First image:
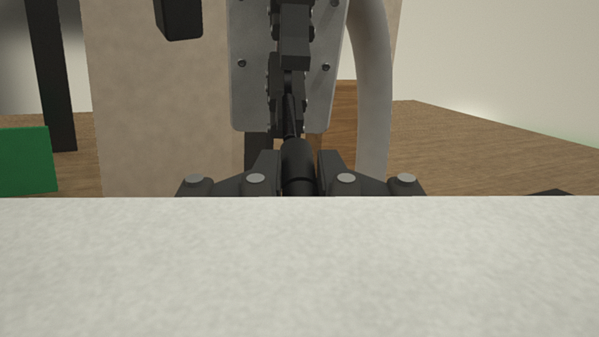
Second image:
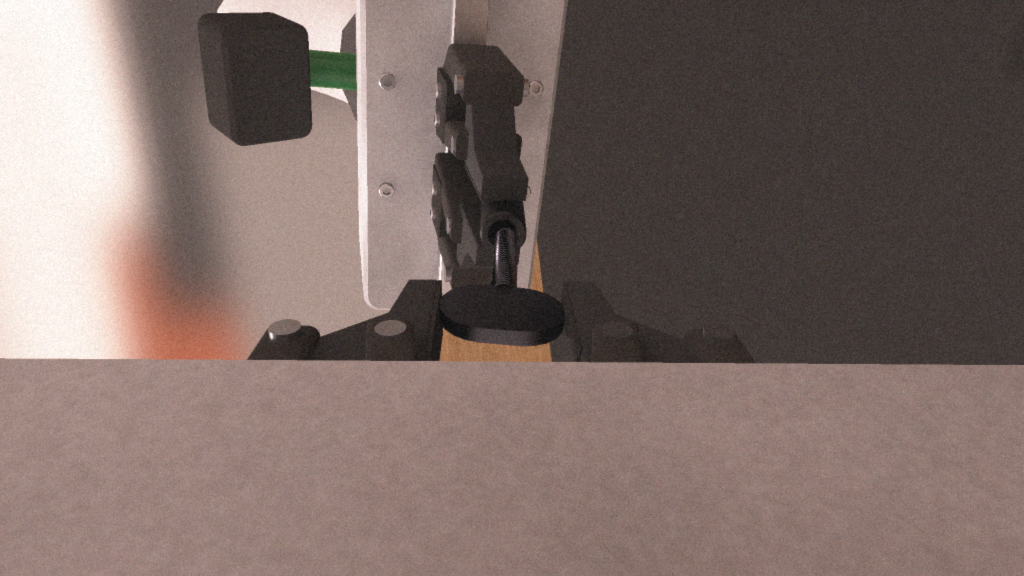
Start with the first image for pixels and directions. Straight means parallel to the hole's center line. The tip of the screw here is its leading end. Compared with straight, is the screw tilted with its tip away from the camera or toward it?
It's tilted with its tip away from the camera.
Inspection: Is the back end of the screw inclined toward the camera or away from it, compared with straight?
The back end is inclined 2° toward the camera.
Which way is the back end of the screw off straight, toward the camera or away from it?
Toward the camera, by 2°.
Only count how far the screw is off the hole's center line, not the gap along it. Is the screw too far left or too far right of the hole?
left
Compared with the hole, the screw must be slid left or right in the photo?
Right
